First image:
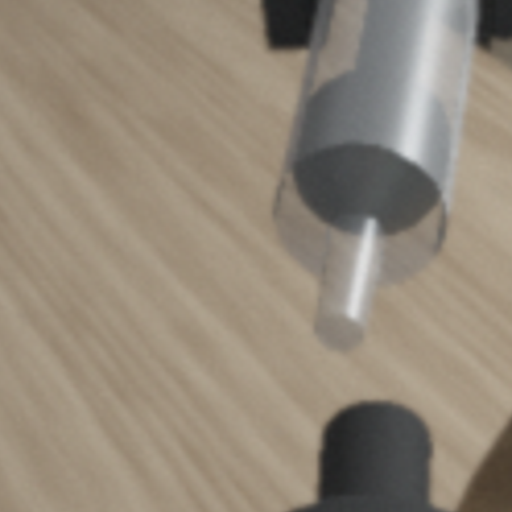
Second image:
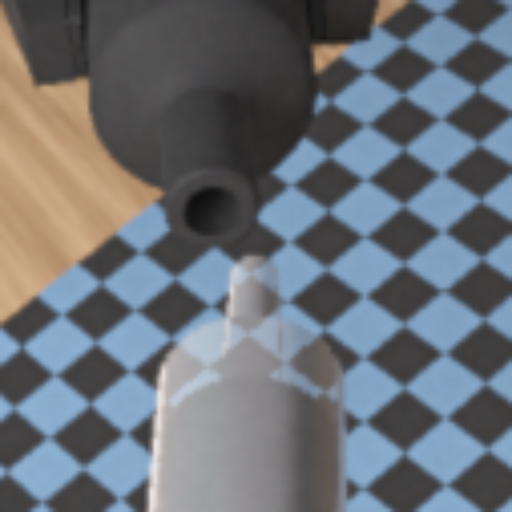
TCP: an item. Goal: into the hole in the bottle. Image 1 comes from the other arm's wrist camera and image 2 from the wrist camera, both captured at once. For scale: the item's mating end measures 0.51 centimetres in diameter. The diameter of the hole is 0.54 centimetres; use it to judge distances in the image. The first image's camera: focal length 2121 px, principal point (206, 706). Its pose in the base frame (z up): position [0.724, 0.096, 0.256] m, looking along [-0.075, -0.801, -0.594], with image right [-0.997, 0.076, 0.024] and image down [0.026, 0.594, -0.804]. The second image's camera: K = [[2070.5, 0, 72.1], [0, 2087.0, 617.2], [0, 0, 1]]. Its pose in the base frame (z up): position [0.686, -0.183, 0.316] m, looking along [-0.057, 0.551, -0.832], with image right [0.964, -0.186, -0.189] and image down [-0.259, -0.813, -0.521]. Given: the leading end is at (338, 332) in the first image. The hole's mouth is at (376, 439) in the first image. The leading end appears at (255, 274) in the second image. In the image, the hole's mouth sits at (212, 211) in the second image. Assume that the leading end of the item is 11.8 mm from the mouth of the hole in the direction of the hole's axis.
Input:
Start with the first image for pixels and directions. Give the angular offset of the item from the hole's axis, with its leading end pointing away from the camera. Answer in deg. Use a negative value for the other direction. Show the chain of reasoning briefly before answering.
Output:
Leading end at (338, 332)
30 mm back along its center line: (377, 124)
If it were straight, that would be at (350, 128)
The difference has a component of 5.3 px nearer to the camera
At about 9.52 px/mm, that's 5.3 / 9.52 = 0.6 mm
Its back end leans asin(0.6 / 30) = 1° that way, so its leading end points further from the camera
=> +1
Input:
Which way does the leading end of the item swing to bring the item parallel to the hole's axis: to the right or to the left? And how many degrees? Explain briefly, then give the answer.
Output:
Leading end at (338, 332)
30 mm back along its center line: (377, 124)
If it were straight, that would be at (350, 128)
The difference has a component of 26.6 px to the right
At about 10.94 px/mm, that's 26.6 / 10.94 = 2.4 mm
Its back end leans asin(2.4 / 30) = 5° that way, so its leading end points to the left
=> Right, 5°
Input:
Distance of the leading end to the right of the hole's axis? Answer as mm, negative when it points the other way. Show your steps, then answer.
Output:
Leading end at (338, 332), hole at (376, 439)
Gap along the axis ≈ 11.8 mm
Pushed straight in, it lands at (333, 427)
Its miss has a component of 42.9 px to the left
Scale that way ≈ 12.72 px/mm
Offset = 42.9 / 12.72 = 3.4 mm
=> -3.4
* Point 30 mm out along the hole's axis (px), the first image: (384, 215)
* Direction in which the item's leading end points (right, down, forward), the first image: [-0.16, 0.75, -0.64]
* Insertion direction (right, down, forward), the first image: [-0.08, 0.74, -0.66]
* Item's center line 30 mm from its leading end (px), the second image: (247, 508)
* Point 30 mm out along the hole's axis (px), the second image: (229, 426)
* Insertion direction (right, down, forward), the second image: [0.00, -0.72, 0.70]
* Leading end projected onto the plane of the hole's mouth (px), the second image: (247, 196)
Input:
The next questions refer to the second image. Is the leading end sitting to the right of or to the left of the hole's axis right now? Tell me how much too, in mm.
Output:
Right, 3.3 mm
